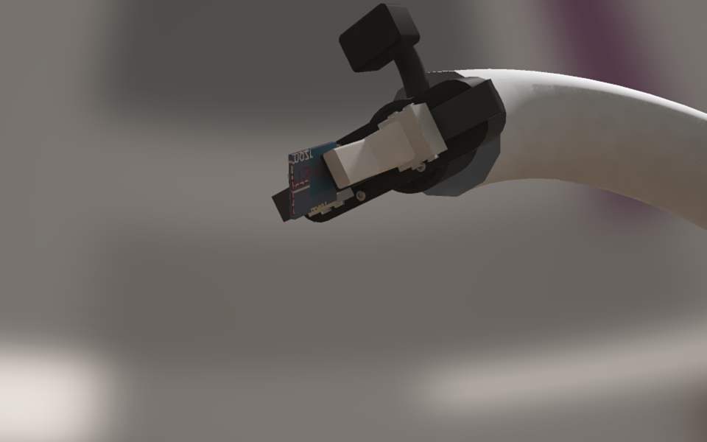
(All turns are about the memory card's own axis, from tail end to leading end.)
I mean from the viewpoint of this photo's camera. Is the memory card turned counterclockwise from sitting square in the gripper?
no
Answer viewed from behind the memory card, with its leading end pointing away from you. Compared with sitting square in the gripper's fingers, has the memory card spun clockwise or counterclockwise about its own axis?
counterclockwise
